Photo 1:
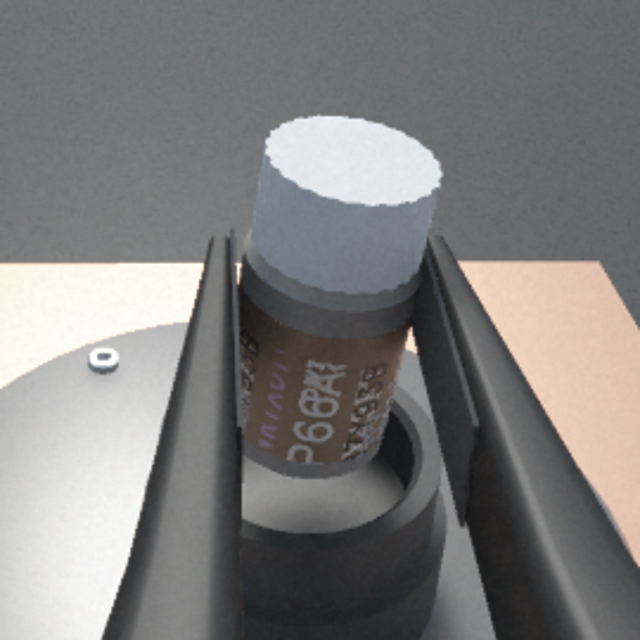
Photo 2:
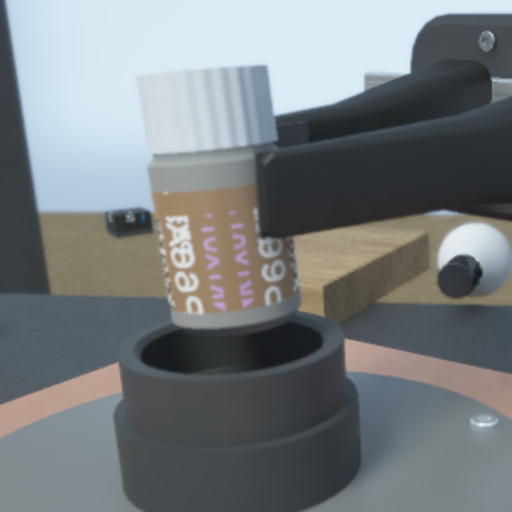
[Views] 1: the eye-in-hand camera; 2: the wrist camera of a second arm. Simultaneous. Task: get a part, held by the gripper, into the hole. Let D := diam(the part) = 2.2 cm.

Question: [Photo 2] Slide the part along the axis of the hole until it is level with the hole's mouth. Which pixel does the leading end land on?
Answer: (240, 338)
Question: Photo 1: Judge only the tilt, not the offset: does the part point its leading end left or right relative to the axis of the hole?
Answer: Left
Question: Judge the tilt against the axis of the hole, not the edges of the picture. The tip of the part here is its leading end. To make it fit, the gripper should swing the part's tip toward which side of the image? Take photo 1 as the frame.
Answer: Right
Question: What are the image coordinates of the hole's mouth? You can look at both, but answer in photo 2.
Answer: (233, 340)
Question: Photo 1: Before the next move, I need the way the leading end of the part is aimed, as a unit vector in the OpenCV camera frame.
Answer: [-0.12, 0.87, 0.48]
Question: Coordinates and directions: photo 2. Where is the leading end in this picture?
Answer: (239, 322)
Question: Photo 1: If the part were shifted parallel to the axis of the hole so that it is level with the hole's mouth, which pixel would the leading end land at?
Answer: (296, 447)
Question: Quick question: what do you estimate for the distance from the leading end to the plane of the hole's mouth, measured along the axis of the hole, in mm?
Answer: 3.1
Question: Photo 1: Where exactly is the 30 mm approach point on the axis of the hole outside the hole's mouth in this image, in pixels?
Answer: (316, 257)
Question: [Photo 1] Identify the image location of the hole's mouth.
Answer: (299, 440)
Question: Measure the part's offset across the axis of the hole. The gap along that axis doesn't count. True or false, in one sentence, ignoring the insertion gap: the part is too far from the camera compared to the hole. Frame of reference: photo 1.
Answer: False, it is not too far from the camera.
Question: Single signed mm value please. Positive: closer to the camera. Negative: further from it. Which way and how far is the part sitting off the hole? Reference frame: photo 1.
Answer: 1.4
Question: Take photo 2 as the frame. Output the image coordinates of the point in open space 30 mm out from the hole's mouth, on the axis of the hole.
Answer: (217, 166)
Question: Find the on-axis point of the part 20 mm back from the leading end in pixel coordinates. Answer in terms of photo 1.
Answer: (322, 309)
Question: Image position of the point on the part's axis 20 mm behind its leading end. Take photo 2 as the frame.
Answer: (222, 207)
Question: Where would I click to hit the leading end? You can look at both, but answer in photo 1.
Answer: (298, 429)
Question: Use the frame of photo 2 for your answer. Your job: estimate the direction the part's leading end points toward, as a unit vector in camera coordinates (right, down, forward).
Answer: [0.09, 0.96, 0.26]
